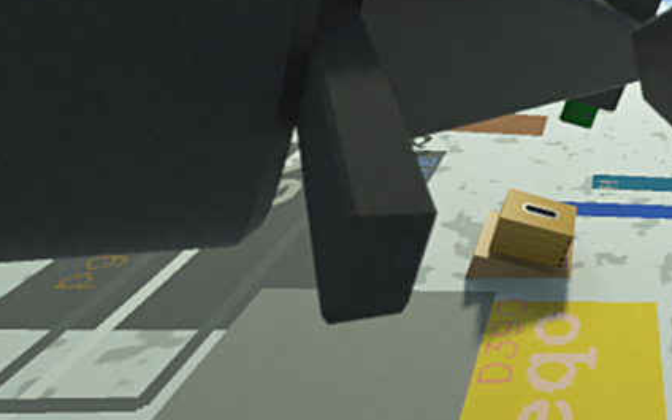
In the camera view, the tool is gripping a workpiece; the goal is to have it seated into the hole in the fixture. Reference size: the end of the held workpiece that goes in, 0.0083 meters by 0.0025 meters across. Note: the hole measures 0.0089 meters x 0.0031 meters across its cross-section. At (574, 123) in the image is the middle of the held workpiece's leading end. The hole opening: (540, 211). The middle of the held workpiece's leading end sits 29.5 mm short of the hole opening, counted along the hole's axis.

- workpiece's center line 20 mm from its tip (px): (604, 49)
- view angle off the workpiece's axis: 65°
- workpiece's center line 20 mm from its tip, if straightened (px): (604, 49)
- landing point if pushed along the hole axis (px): (536, 220)
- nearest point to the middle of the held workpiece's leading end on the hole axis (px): (578, 117)
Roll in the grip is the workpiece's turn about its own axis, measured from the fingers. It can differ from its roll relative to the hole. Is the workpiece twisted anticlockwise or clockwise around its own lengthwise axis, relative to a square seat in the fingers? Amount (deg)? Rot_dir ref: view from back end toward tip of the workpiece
clockwise, 24°
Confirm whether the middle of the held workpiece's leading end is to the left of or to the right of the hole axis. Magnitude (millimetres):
left, 0.3 mm
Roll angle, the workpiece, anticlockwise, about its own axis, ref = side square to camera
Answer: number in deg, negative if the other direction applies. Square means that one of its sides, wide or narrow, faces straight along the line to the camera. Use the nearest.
11
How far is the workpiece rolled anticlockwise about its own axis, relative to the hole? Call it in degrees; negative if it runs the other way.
5
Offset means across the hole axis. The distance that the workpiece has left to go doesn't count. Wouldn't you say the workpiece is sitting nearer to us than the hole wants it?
Yes
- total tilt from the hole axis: 0°
